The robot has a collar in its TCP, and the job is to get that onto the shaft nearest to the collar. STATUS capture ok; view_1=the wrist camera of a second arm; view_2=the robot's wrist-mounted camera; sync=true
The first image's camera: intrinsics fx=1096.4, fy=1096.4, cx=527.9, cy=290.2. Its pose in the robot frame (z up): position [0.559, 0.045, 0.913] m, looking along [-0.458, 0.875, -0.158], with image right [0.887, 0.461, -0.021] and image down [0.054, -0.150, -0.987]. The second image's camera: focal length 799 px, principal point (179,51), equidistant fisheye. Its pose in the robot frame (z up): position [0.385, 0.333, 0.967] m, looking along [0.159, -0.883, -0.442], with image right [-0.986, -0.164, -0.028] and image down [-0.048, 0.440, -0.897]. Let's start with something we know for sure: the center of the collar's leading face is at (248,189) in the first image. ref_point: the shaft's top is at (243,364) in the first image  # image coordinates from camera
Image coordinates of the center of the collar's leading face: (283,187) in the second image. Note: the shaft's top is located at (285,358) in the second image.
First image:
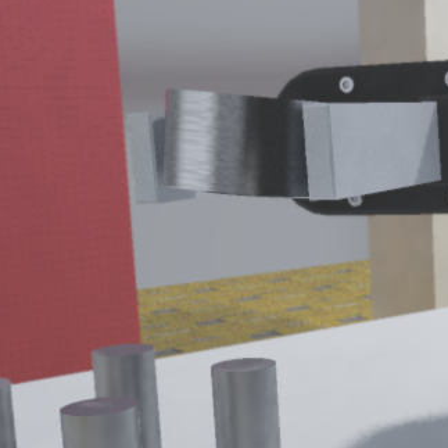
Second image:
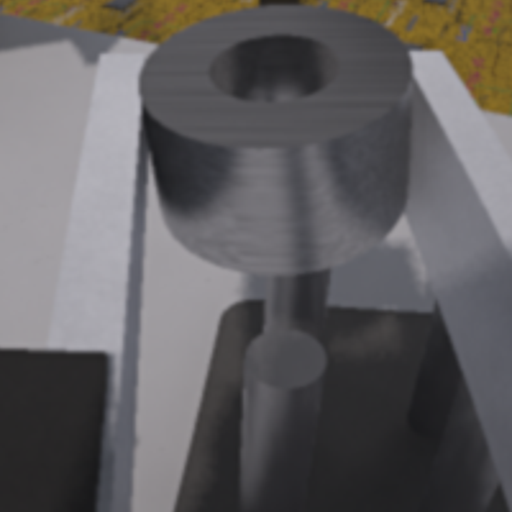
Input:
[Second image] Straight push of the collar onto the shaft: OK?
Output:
Not yet. Tilt the collar's rear end 5° right and 4° farther from the camera, pivoting on its bottom. Move the collar 2.3 mm right and 2.6 mm farther from the camera. Then slide it straight on.
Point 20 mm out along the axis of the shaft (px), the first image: (238,279)
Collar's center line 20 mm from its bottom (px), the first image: (252,100)
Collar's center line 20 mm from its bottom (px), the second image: (275,72)
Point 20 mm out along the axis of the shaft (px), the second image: (292,278)
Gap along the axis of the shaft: 40.4 mm
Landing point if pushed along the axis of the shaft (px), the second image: (272,367)
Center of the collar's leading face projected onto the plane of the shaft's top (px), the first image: (258,363)
